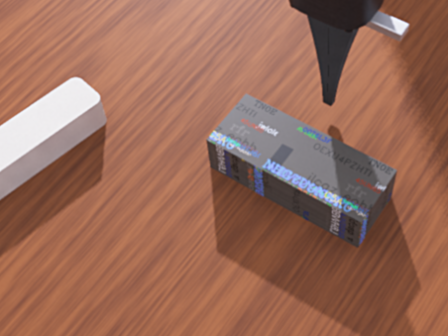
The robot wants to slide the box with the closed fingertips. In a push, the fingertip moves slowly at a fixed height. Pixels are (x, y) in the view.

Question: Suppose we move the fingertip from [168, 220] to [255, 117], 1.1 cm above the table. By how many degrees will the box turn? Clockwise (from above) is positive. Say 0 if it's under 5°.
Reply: 33
